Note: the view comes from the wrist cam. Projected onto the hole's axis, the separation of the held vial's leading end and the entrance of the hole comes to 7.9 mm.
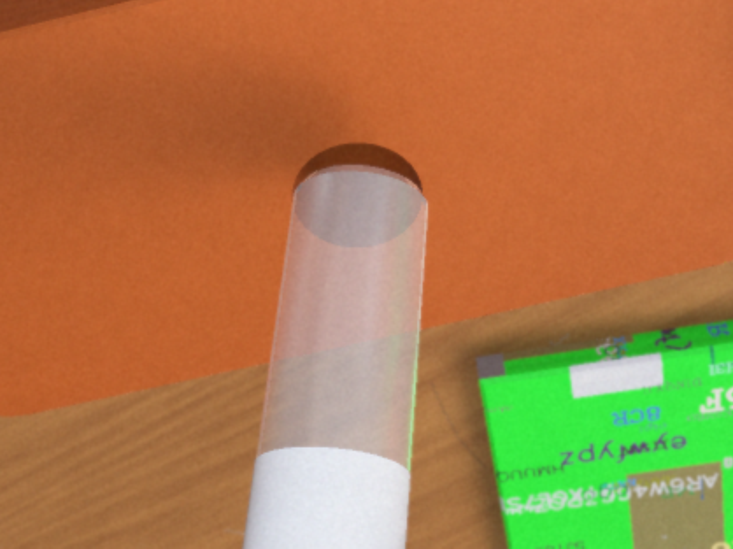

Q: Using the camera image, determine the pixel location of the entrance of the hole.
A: (357, 196)
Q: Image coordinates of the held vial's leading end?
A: (361, 194)
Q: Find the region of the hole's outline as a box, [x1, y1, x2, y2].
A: [292, 143, 422, 247]
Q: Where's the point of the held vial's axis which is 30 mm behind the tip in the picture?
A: (326, 529)
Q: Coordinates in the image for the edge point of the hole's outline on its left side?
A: (291, 197)
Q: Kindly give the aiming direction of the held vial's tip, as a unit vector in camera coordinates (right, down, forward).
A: [0.07, -0.81, 0.58]
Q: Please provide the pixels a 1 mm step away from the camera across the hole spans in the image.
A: 7.8
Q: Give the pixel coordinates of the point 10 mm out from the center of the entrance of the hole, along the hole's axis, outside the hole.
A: (357, 260)
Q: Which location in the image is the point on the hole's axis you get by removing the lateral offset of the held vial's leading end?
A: (357, 246)
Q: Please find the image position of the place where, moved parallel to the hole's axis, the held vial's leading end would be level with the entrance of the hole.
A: (361, 146)
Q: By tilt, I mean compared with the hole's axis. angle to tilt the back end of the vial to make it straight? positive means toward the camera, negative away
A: +25.4°
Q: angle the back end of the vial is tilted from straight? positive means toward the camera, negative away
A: -25.4°
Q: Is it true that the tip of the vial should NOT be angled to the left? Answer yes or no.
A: no
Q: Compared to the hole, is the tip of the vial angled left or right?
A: Right.
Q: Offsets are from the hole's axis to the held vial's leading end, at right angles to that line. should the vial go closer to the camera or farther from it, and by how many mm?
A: farther from the camera, 6 mm
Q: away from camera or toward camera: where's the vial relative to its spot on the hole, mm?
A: toward camera, 6 mm
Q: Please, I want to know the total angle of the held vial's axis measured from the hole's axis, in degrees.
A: 26.0 degrees
